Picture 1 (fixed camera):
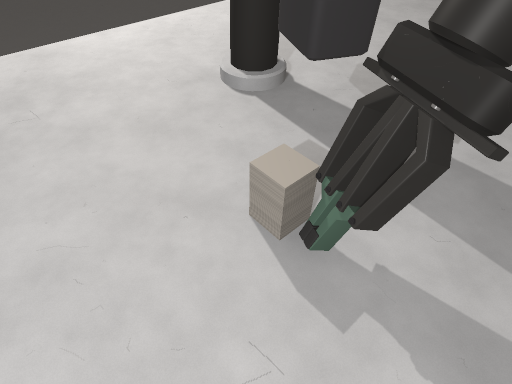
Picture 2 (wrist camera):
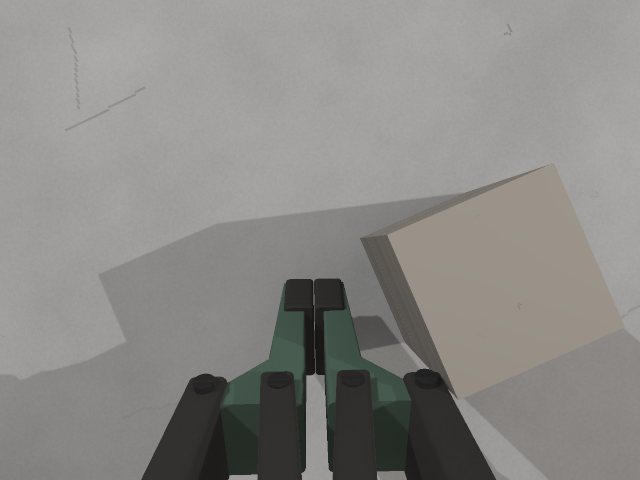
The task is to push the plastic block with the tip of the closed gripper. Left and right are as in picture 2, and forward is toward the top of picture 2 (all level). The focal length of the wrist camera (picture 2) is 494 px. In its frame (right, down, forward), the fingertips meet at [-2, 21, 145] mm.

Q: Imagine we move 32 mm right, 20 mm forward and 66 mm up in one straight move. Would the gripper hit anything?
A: Yes

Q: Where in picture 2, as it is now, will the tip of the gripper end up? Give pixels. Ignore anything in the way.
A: [516, 246]
